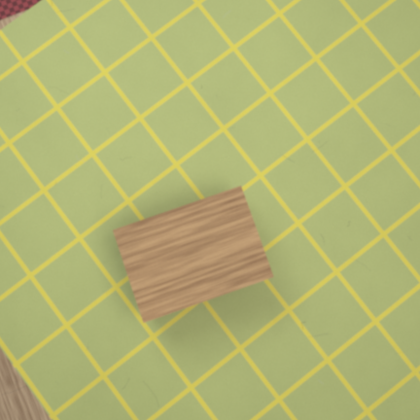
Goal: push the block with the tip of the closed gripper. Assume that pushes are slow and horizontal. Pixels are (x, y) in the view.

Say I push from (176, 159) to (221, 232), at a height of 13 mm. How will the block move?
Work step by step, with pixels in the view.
In the view, it goes mostly down.
The center of mass is at (192, 252).
The push's line passes right of the center of mass.
Pushing down, right of the center of mass, turns it clockwise.
Answer: It slides, and turns clockwise by about 35° (seen from above).
